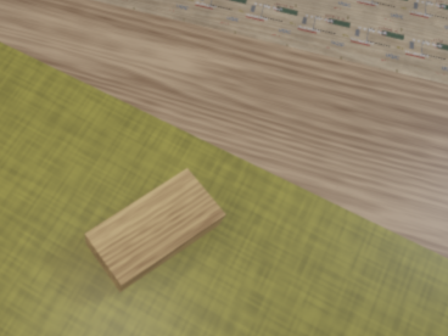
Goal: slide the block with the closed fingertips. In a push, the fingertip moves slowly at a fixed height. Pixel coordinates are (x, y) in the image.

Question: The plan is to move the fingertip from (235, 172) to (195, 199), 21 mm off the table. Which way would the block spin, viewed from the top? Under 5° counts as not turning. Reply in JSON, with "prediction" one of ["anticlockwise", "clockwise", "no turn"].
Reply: {"prediction": "no turn"}

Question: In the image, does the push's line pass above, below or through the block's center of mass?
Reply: Through it

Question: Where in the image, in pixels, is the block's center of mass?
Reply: (154, 229)
